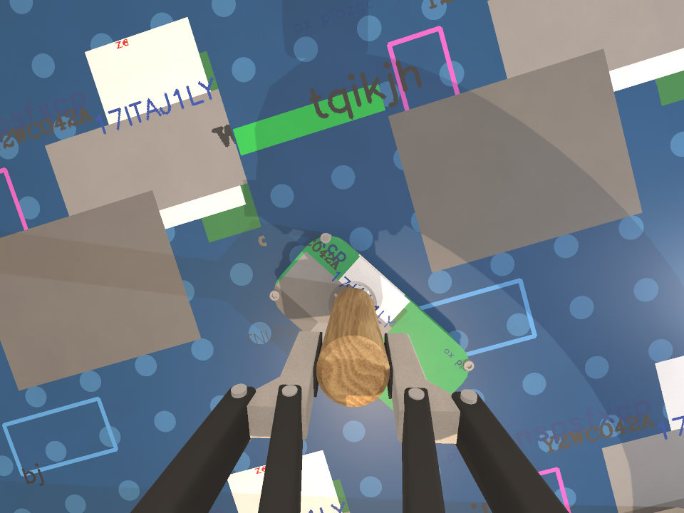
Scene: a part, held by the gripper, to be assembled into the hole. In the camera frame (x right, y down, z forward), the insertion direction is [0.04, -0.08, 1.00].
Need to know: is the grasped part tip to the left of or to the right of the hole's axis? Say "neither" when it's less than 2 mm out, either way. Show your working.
Tip at (353, 307), hole at (352, 304)
Gap along the axis ≈ 2.4 mm
Pushed straight in, it lands at (353, 306)
Its miss has a component of 1.0 px to the right
Scale that way ≈ 1.62 px/mm
Offset = 1.0 / 1.62 = 0.6 mm
=> neither

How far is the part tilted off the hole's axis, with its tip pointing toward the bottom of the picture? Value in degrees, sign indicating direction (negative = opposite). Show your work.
Tip at (353, 307)
50 mm back along its center line: (353, 331)
If it were straight, that would be at (353, 331)
The difference has a component of 0.0 px toward the top of the picture
At about 2.09 px/mm, that's 0.0 / 2.09 = 0.0 mm
Its rear end leans asin(0.0 / 50) = 0° that way
=> 0
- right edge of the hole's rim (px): (373, 304)
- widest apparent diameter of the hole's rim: 42 px
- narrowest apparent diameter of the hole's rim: 41 px
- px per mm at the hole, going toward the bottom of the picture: 1.6
